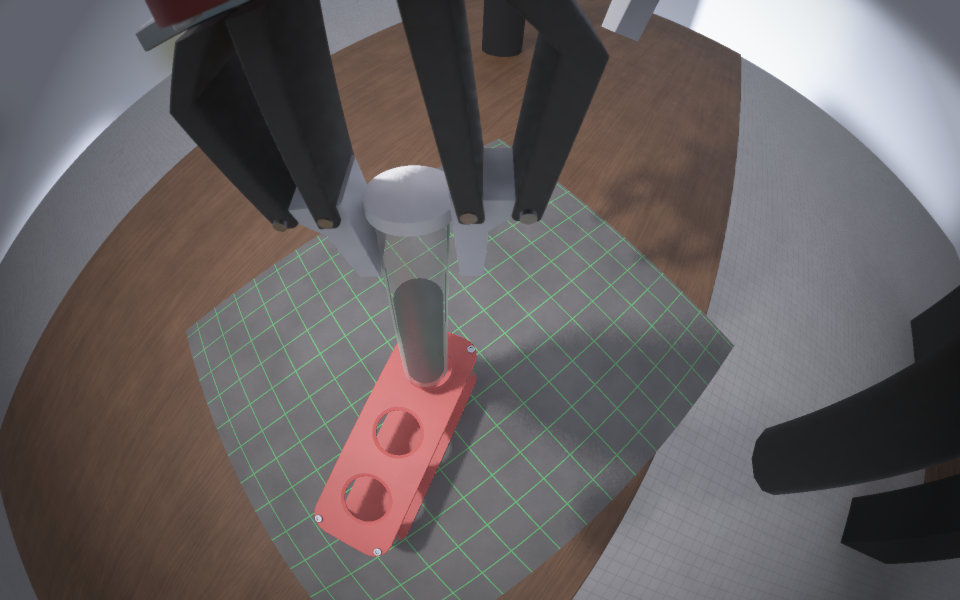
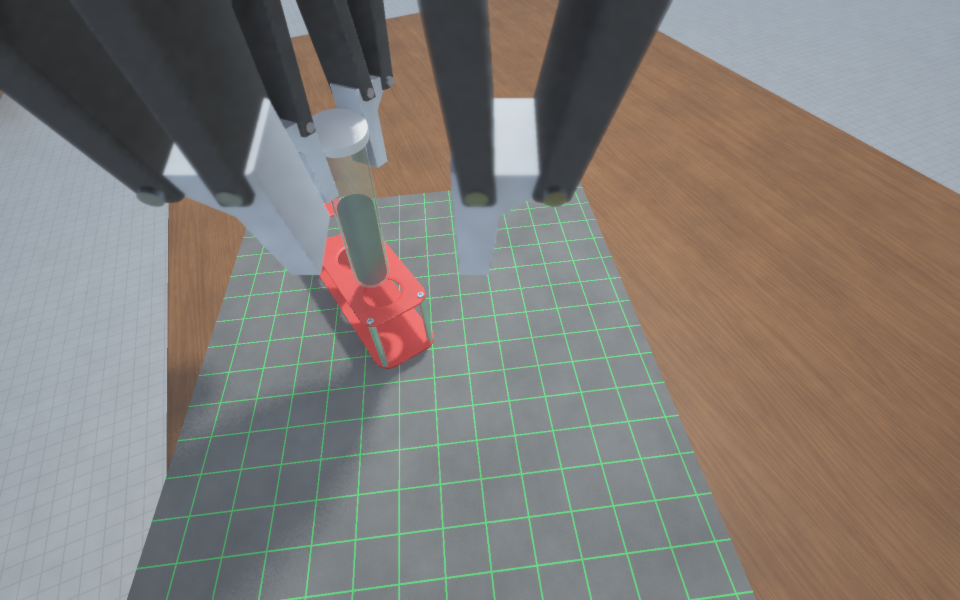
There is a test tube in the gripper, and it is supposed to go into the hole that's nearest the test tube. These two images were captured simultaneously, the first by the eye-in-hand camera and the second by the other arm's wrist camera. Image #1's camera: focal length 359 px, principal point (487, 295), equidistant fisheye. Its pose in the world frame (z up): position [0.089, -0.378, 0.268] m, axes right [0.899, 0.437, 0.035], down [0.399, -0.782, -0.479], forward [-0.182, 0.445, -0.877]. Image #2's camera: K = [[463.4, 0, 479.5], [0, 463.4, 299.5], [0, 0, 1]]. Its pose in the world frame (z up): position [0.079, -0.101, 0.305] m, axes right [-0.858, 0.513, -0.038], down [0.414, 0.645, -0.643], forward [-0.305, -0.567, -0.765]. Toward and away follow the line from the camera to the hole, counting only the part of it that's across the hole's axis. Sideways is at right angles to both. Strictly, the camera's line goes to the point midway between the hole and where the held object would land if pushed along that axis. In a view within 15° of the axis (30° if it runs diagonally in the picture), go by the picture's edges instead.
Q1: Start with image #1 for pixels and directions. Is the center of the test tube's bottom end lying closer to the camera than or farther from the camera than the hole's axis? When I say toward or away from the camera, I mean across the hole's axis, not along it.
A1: closer
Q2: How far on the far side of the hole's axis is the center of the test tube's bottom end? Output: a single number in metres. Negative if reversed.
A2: -0.0048
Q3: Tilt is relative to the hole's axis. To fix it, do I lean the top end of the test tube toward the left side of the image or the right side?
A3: Left side
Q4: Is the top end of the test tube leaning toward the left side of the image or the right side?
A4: Right side
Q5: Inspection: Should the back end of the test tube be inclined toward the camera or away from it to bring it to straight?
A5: The back end should be inclined 6° toward the camera.
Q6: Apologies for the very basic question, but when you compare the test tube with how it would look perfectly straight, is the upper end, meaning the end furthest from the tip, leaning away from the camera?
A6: Yes
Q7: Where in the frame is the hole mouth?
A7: (429, 366)
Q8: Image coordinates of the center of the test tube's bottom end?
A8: (425, 367)
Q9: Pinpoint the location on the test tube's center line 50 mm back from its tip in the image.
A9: (420, 319)
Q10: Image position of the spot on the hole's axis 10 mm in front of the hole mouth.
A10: (427, 361)
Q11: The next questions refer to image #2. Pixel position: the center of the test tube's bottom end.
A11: (372, 273)
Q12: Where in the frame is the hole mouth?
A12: (381, 291)
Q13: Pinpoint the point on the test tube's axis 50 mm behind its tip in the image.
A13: (360, 226)
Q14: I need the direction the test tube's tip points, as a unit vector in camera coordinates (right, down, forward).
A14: [-0.05, 0.53, 0.85]
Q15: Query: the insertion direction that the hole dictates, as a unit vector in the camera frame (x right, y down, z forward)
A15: [0.04, 0.64, 0.77]
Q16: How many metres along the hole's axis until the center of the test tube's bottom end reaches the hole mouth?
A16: 0.0151 m
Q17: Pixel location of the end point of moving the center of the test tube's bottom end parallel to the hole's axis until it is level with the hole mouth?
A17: (376, 288)
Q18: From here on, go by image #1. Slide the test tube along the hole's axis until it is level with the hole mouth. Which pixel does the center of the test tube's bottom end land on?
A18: (428, 374)
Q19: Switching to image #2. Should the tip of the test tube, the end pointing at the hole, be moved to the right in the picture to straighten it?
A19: Yes
